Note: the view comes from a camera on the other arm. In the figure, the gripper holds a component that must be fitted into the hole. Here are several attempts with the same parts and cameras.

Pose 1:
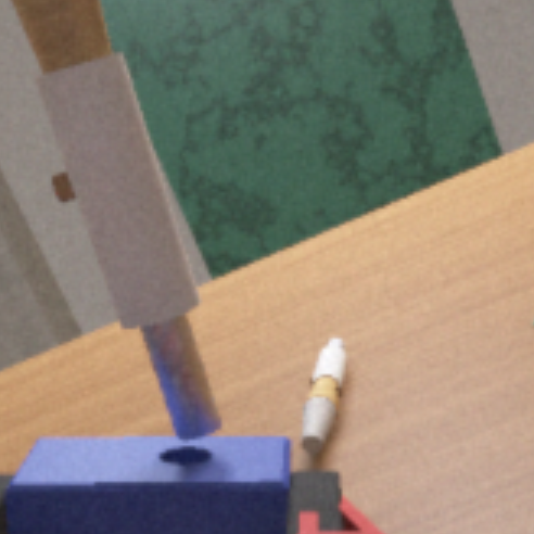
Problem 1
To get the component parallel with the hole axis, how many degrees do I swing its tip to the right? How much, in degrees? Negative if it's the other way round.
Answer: -15

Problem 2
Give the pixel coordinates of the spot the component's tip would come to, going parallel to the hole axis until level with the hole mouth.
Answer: (200, 450)

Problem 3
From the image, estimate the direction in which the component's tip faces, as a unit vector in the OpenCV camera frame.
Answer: [0.26, 0.89, 0.37]

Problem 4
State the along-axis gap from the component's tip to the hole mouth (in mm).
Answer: 3

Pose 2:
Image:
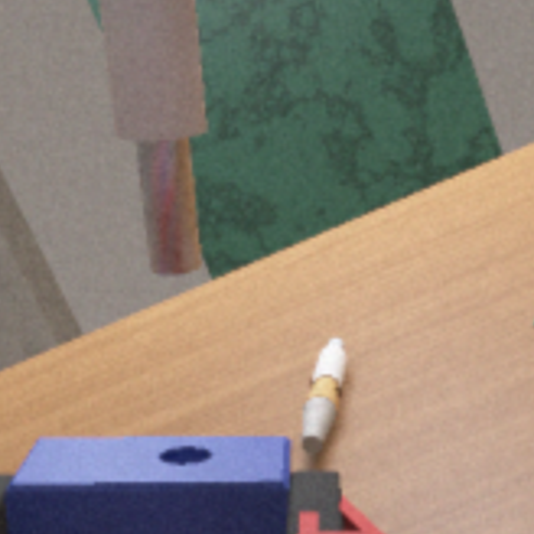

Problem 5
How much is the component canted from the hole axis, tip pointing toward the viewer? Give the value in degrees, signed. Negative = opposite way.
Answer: -4

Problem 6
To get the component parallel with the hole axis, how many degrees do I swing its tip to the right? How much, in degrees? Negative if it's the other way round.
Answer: -3

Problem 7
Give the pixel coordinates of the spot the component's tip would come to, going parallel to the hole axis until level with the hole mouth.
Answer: (186, 456)

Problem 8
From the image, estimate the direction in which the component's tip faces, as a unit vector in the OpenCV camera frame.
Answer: [0.05, 0.89, 0.45]

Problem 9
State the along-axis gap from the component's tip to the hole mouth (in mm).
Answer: 25

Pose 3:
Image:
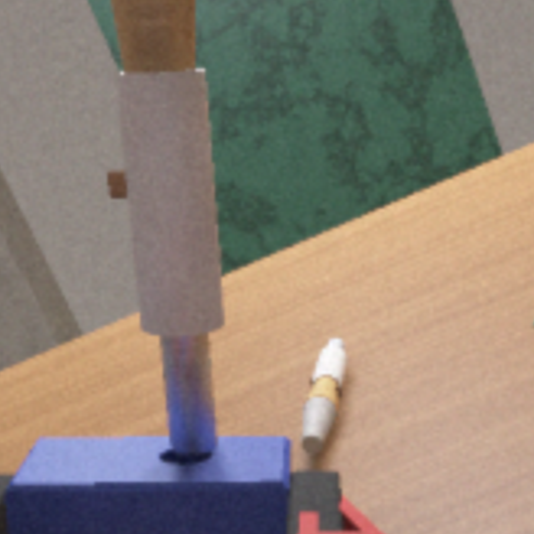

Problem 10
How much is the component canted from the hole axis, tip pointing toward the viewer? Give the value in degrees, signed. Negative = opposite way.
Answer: 1

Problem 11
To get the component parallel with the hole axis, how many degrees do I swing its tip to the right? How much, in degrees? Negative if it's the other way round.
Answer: -2

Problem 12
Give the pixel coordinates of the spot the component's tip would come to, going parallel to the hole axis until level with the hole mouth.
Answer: (194, 449)

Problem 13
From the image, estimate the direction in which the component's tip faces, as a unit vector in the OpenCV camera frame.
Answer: [0.04, 0.93, 0.37]

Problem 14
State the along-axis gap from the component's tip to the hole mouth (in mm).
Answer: 0

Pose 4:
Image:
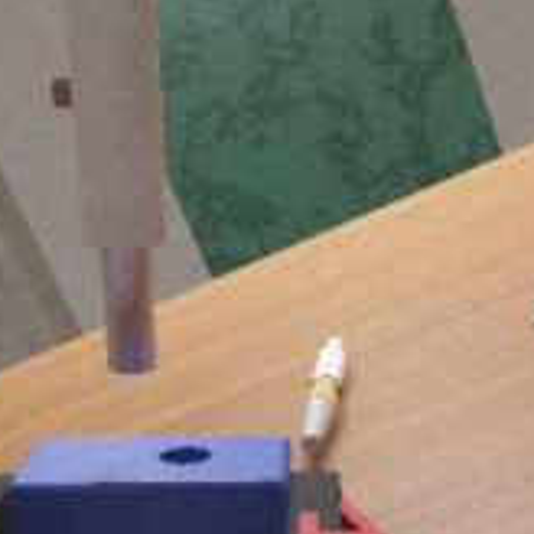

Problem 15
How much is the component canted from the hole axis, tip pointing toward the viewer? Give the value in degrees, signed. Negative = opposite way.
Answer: 2

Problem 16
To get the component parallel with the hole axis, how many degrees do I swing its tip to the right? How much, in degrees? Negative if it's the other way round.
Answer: 0

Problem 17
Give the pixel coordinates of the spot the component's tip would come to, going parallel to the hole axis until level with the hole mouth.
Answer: (137, 445)

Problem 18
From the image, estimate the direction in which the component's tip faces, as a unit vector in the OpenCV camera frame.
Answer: [0.00, 0.94, 0.34]

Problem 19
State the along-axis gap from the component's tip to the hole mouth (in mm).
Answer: 11

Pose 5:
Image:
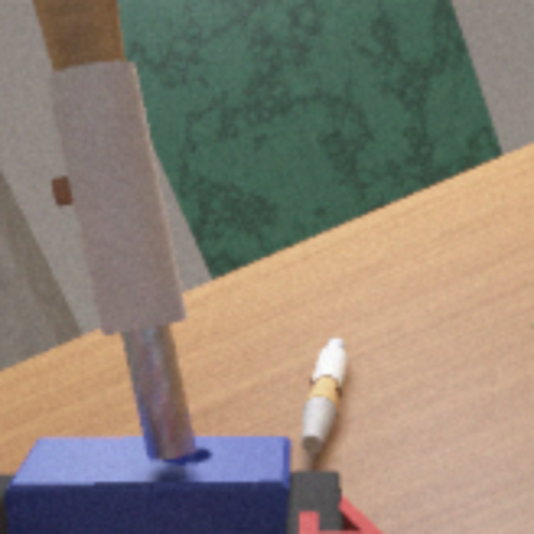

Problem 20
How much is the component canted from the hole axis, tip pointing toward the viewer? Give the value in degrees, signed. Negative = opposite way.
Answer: 13

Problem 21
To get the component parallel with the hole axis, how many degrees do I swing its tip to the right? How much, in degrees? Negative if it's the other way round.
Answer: -9

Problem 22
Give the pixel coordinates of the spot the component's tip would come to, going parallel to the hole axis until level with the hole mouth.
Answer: (173, 468)

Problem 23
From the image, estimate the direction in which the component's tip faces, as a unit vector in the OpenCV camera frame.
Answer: [0.18, 0.97, 0.18]

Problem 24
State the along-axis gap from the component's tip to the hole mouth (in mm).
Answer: 2

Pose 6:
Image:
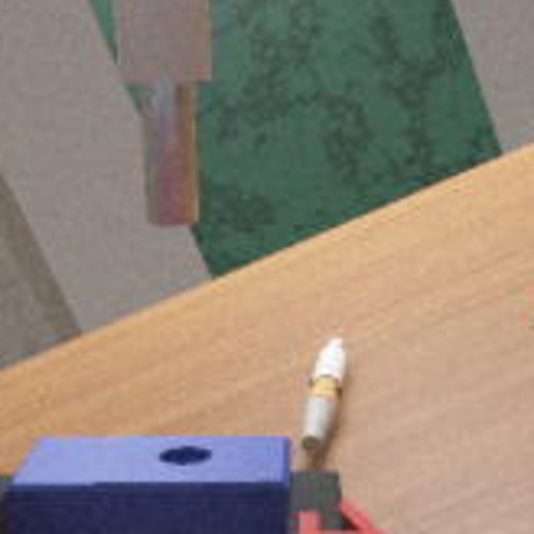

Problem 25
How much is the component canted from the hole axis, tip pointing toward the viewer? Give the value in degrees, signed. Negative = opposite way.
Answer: 0

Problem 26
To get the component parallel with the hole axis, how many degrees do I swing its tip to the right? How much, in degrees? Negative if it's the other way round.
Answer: 0

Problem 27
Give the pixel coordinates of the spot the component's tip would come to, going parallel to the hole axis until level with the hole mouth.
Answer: (185, 455)

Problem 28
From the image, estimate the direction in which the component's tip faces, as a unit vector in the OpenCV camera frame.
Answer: [0.00, 0.93, 0.38]

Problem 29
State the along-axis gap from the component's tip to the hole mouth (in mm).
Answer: 31
